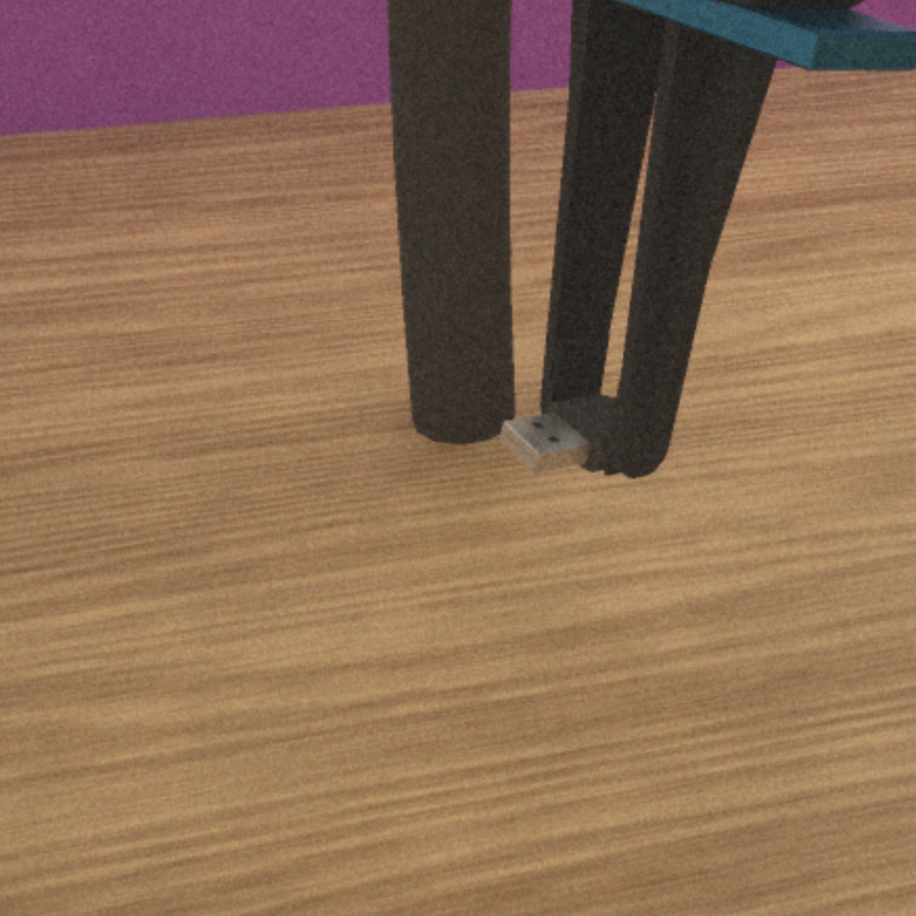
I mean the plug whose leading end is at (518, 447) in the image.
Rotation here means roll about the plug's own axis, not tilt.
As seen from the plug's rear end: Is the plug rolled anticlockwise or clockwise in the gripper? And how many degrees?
6° anticlockwise
